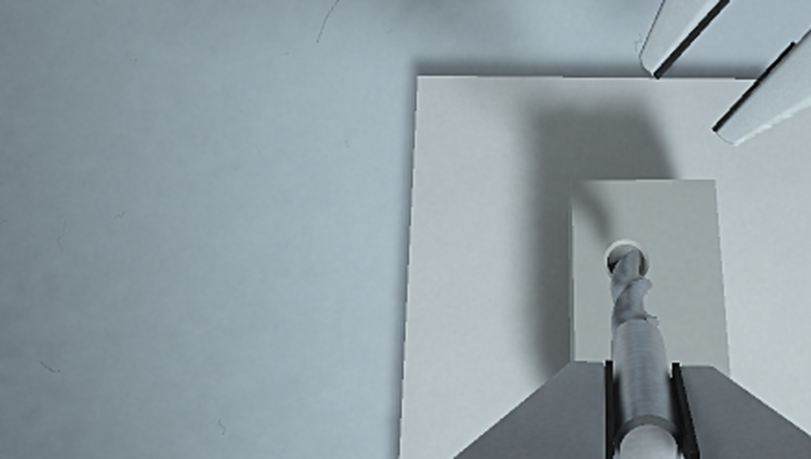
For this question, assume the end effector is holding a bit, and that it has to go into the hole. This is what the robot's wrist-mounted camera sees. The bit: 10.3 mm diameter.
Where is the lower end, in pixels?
(629, 269)
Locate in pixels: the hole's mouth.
(626, 261)
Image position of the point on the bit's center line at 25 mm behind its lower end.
(632, 299)
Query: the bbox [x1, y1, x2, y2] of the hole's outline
[607, 243, 645, 280]
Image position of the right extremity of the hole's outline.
(645, 262)
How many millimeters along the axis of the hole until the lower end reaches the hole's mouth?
Hard to tell from nearly end-on: roughly 6 to 29 mm. A look from the side would settle it.
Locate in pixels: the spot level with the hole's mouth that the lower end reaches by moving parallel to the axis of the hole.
(624, 279)
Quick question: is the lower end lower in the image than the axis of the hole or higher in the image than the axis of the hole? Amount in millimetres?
5.0 mm lower
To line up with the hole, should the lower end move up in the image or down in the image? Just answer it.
up
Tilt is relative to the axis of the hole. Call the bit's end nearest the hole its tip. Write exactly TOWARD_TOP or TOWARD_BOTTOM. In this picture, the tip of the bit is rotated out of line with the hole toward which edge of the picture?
TOWARD_TOP
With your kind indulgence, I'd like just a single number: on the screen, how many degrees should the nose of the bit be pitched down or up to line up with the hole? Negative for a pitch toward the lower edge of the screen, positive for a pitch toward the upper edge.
-29°
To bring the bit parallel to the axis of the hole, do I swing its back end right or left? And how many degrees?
4 degrees right
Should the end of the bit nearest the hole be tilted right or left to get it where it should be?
left
